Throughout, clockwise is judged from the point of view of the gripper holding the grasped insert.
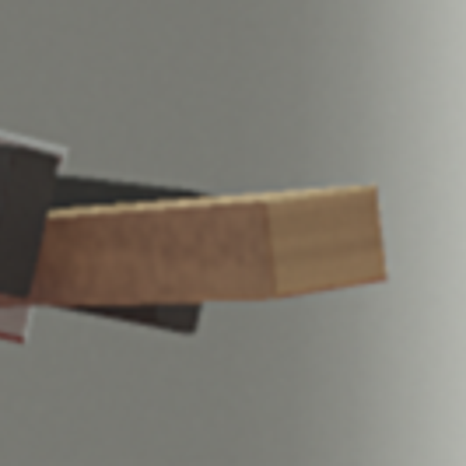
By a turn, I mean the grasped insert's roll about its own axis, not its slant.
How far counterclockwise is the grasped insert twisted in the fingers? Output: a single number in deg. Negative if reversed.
-18
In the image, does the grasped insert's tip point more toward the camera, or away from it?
Toward
